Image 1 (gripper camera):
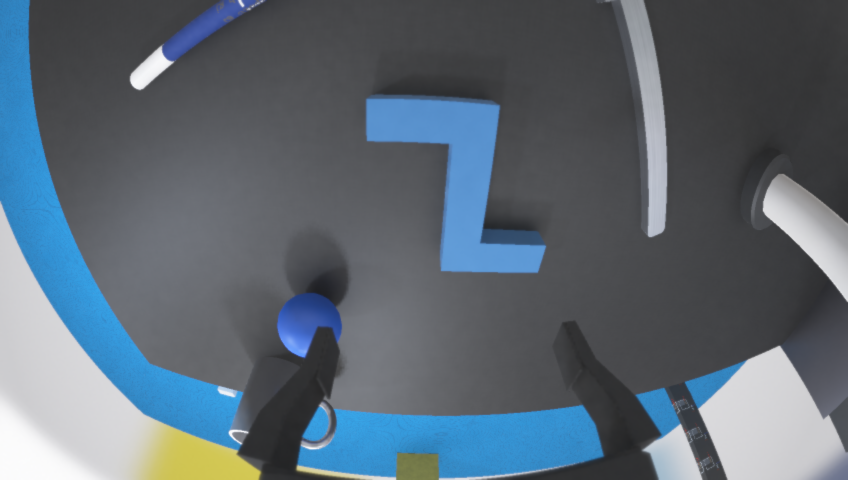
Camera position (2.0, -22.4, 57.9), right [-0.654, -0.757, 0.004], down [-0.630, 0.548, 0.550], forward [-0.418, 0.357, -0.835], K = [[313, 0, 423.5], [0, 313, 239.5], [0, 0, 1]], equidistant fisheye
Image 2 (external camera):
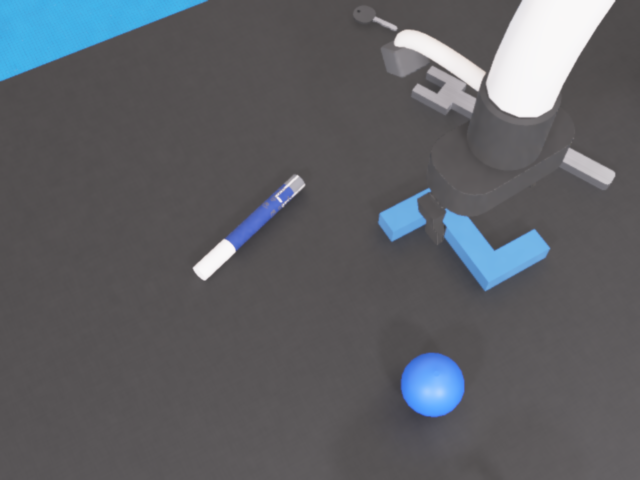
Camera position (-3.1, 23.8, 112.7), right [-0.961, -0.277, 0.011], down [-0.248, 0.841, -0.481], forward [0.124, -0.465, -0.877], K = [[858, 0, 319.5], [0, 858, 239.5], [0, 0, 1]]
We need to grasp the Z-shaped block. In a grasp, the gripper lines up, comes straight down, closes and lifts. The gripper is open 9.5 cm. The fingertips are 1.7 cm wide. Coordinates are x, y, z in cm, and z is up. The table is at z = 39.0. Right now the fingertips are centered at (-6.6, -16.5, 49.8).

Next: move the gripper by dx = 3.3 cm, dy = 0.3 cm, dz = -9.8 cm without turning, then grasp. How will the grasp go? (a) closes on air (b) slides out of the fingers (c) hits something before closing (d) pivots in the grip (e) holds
c

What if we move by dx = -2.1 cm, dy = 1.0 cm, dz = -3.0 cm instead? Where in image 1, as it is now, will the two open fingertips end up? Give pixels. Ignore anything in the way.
(366, 322) and (539, 318)

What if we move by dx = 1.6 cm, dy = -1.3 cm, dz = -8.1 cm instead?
(359, 206) and (519, 205)

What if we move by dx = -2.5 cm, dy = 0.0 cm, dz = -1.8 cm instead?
(382, 337) and (564, 329)

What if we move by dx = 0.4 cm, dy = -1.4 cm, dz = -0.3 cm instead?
(351, 314) and (579, 307)

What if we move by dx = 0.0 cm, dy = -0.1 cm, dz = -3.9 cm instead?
(353, 278) and (536, 276)

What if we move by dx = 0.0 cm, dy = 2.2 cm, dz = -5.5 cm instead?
(332, 281) and (494, 280)

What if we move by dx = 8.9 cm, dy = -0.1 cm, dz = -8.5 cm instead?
(260, 133) and (424, 121)

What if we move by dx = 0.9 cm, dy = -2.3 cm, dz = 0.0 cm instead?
(354, 303) and (596, 295)
